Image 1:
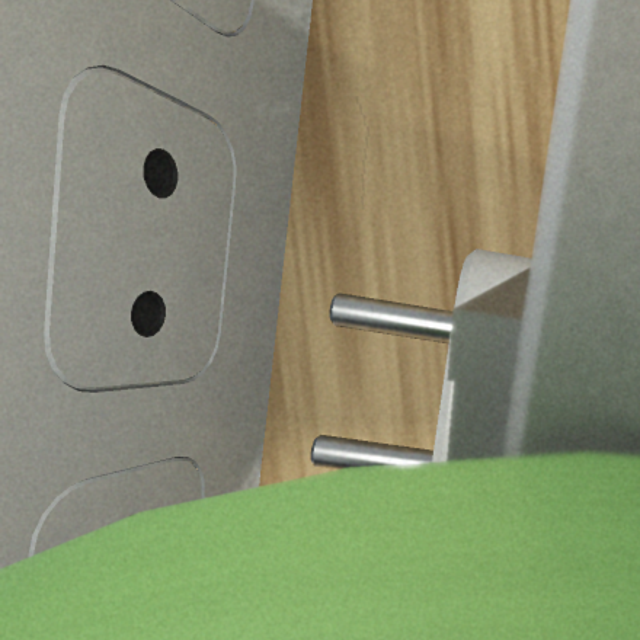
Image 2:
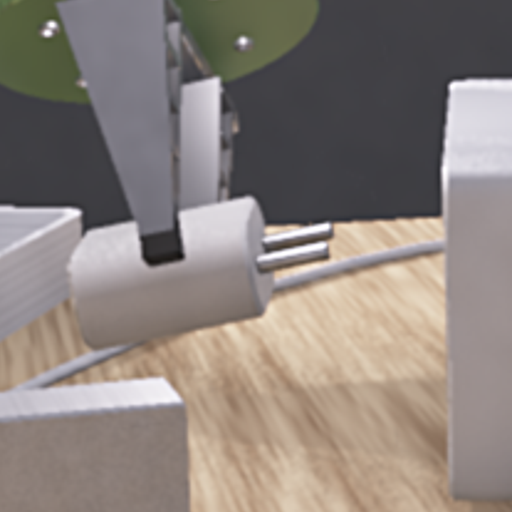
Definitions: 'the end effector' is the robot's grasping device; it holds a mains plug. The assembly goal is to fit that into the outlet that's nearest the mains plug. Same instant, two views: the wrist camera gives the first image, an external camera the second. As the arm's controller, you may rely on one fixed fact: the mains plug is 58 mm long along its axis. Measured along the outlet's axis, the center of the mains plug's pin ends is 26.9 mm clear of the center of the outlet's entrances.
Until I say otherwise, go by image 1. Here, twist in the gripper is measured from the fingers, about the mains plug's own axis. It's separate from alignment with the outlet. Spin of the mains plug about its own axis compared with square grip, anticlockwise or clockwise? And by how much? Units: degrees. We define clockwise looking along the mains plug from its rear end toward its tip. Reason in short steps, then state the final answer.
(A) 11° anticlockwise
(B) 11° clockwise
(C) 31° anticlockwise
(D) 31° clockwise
Across its tip, its midline runs from (312, 465) to (335, 293)
Square in the fingers, that would run from (326, 447) to (320, 301)
So it's rolled about 31° clockwise
=> D

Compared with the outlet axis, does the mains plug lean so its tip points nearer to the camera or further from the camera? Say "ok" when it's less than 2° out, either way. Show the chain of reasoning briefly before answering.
If it were straight, the mains plug would be seen about 64° from end-on
It's seen about 75° from end-on
Its rear end leans 75 - 64 = 11° further from the camera, so its tip points nearer to the camera
=> Nearer

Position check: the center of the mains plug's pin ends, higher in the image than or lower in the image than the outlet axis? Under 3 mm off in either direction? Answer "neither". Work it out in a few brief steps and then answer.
Tip at (324, 379), outlet at (154, 244)
Gap along the axis ≈ 26.9 mm
Pushed straight in, it lands at (137, 346)
Its miss has a component of 103.2 px toward the bottom of the picture
Scale that way ≈ 7.34 px/mm
Offset = 103.2 / 7.34 = 14.1 mm
=> Lower

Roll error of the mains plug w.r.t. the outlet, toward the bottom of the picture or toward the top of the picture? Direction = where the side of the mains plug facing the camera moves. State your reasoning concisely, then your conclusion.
Across its tip, its midline runs from (312, 465) to (335, 293)
Matched to the outlet, that would run from (314, 464) to (334, 292)
So it's rolled about 3° toward the top of the picture
=> Up
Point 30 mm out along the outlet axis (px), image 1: (364, 279)
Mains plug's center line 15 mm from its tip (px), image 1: (437, 396)
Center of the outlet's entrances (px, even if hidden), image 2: (450, 257)
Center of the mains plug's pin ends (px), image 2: (331, 240)
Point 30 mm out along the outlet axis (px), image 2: (313, 259)
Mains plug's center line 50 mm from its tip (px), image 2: (120, 284)
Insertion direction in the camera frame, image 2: [0.99, -0.02, -0.13]
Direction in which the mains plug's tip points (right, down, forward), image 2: [0.97, -0.21, -0.16]
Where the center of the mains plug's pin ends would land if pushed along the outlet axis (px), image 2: (450, 238)

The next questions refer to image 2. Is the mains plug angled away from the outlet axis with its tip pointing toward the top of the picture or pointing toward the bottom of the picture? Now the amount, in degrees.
Up, 11°

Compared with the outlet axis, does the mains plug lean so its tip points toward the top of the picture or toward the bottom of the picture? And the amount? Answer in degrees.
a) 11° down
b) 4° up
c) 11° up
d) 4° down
c

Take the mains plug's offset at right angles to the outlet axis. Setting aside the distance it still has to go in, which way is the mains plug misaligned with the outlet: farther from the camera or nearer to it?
Farther
